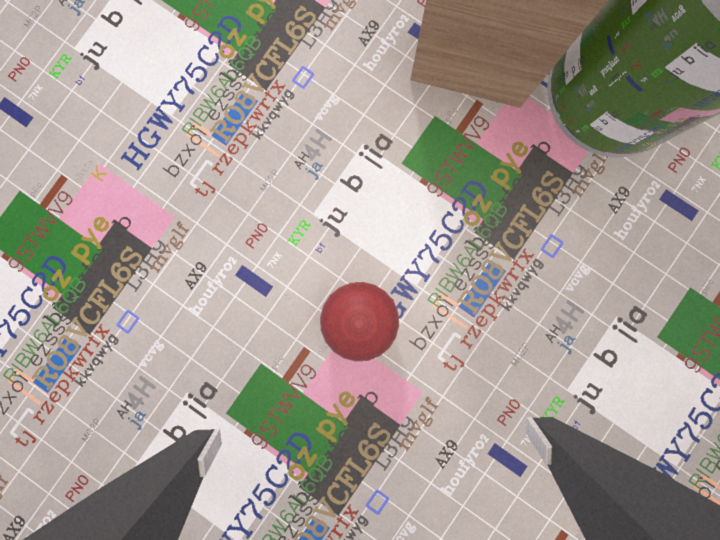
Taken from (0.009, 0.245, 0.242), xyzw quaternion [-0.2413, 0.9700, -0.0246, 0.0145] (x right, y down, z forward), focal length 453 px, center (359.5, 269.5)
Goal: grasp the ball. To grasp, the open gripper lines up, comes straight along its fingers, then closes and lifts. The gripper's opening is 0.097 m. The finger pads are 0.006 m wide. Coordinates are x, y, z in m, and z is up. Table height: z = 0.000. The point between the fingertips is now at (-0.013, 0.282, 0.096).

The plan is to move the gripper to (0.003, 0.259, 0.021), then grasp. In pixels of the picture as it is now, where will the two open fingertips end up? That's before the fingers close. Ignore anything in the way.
(265, 331) and (464, 323)

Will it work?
Yes

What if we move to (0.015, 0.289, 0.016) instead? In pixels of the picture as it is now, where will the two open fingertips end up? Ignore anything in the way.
(217, 372) and (412, 364)

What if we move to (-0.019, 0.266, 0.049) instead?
(287, 373) and (517, 365)
